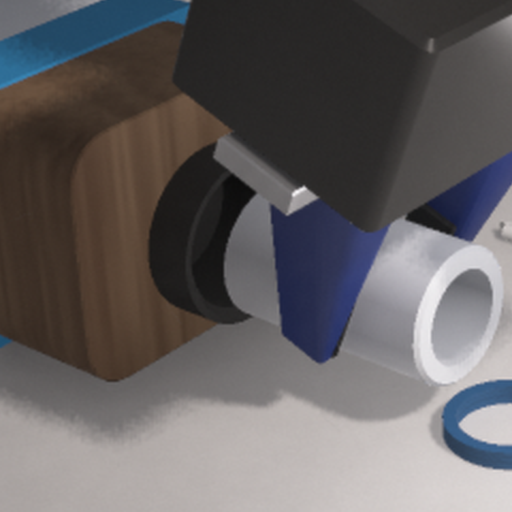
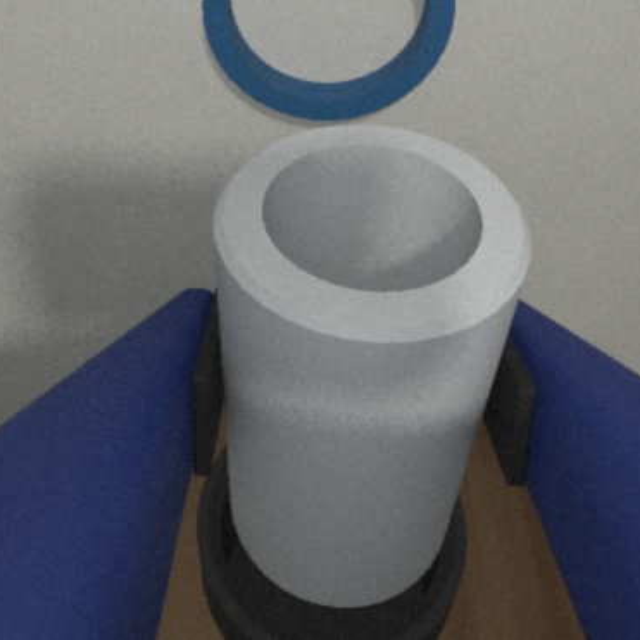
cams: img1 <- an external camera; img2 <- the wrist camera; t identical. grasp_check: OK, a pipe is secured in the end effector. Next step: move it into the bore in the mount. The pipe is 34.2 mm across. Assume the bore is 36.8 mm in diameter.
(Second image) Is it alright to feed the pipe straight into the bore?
Yes. It's lined up and straight, so guide it straight in.

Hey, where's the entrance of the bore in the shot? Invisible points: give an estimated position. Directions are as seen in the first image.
(248, 239)

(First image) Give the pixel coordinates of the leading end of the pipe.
(271, 248)

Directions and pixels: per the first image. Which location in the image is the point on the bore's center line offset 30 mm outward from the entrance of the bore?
(340, 272)

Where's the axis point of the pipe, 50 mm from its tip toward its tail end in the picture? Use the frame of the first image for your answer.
(431, 306)

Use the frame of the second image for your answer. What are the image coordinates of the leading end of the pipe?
(339, 490)

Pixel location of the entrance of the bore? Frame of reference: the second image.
(331, 514)

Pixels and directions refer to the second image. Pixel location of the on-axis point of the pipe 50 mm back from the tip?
(364, 269)

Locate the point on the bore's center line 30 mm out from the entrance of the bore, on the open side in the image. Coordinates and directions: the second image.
(341, 409)

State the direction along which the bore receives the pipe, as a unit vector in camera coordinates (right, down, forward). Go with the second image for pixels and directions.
[-0.02, 0.78, 0.63]

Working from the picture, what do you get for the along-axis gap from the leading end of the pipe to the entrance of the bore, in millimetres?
8.7 mm

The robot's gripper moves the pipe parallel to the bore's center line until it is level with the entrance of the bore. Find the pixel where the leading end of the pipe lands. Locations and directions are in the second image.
(336, 517)

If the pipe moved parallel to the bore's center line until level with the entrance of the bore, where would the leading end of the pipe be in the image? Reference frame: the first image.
(245, 238)
